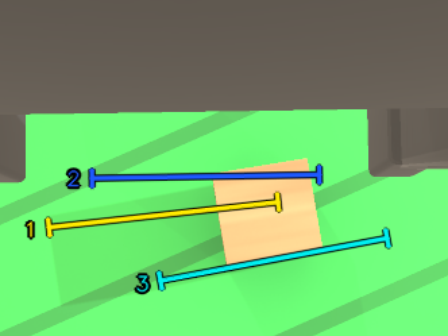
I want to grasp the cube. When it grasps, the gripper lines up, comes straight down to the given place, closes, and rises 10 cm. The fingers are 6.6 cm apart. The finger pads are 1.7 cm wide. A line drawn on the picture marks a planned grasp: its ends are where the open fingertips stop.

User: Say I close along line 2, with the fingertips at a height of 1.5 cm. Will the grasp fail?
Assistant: No.
